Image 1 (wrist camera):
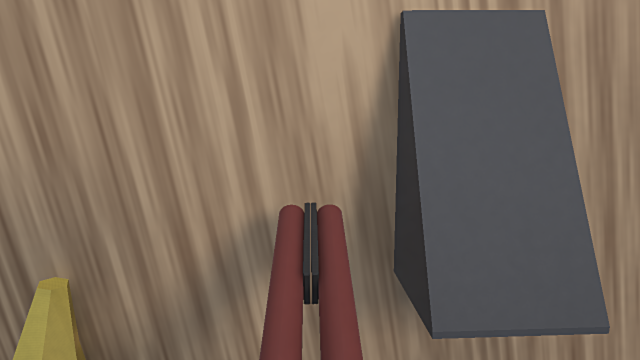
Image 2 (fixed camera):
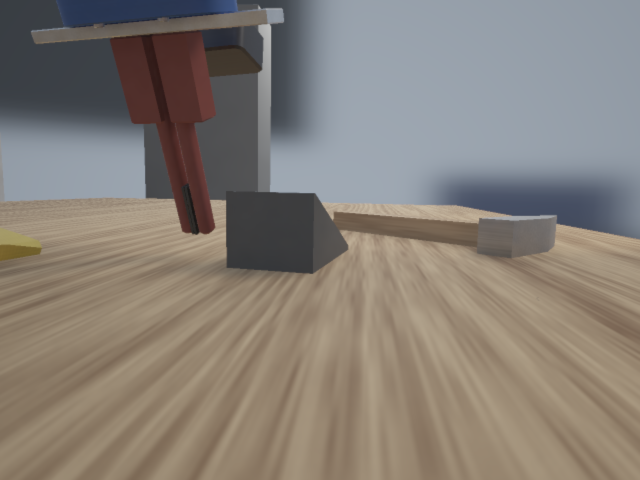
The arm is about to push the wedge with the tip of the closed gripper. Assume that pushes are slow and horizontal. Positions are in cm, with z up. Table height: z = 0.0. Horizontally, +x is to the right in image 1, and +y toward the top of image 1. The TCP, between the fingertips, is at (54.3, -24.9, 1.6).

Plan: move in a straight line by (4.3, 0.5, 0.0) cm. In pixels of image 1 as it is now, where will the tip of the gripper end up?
(445, 200)

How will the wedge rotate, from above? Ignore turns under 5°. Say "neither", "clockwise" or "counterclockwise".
neither

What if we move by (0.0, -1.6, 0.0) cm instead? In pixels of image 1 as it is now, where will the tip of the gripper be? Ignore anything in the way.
(310, 263)

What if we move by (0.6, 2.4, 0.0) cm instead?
(330, 139)

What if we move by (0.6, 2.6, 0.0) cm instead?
(330, 133)
